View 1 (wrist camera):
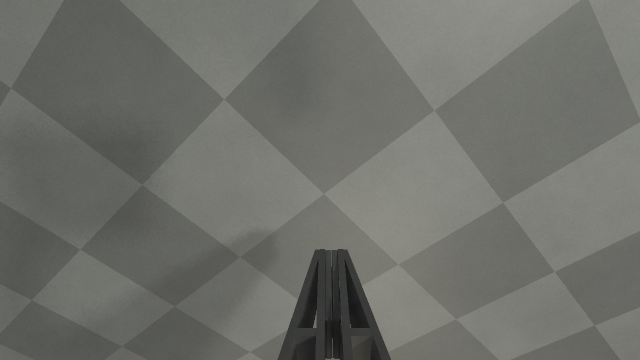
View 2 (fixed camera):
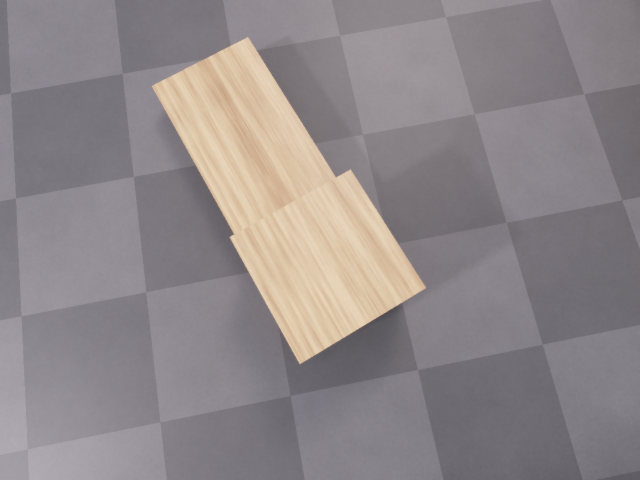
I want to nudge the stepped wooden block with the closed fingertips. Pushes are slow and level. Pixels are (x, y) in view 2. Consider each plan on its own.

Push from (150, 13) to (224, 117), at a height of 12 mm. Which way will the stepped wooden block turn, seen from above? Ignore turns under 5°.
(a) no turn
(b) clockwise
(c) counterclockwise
a

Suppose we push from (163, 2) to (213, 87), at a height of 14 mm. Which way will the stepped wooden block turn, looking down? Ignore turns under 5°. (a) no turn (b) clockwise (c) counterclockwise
a

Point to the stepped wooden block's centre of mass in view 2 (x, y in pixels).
(292, 216)

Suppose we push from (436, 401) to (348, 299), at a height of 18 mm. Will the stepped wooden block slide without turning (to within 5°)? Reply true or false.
true

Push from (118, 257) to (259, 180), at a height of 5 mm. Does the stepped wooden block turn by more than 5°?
Yes.

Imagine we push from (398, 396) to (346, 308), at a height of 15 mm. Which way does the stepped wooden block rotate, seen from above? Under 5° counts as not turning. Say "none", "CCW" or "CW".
none

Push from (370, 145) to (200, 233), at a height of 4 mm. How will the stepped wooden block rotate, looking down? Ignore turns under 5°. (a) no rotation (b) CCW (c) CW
b

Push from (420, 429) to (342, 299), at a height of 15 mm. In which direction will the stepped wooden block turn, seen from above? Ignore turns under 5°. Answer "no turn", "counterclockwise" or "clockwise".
no turn
